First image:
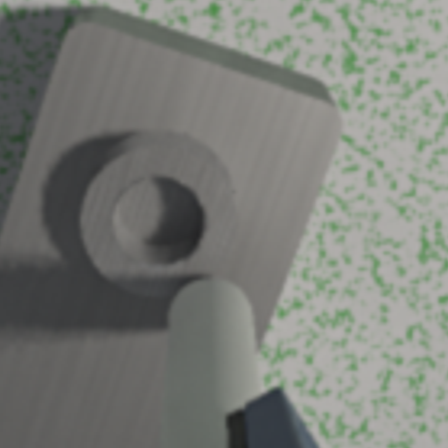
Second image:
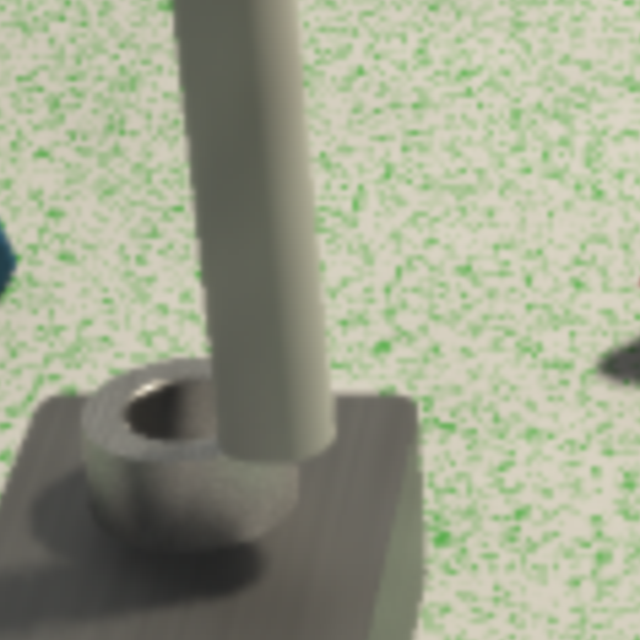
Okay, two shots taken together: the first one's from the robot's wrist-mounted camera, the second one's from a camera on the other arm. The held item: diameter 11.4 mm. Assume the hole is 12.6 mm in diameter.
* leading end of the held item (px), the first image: (210, 318)
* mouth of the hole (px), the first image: (159, 223)
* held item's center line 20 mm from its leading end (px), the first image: (211, 363)
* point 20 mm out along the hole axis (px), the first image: (155, 267)
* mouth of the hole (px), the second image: (185, 408)
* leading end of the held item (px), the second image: (276, 437)
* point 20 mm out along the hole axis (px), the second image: (167, 228)
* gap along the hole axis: 2 mm
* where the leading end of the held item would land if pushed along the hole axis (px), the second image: (278, 459)
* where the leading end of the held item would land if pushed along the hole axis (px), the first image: (210, 312)

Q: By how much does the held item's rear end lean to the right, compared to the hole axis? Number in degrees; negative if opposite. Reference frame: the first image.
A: 0

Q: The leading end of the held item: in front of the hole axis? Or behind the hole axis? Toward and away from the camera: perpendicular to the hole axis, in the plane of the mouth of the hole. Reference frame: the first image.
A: behind

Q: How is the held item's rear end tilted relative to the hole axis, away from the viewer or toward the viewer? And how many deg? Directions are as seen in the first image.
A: 3° toward

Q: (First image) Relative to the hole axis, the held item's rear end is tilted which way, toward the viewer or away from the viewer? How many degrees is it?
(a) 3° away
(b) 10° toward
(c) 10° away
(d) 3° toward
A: d

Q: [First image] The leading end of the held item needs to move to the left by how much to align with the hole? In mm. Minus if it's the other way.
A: 7

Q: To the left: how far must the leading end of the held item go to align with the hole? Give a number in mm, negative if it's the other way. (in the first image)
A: 7
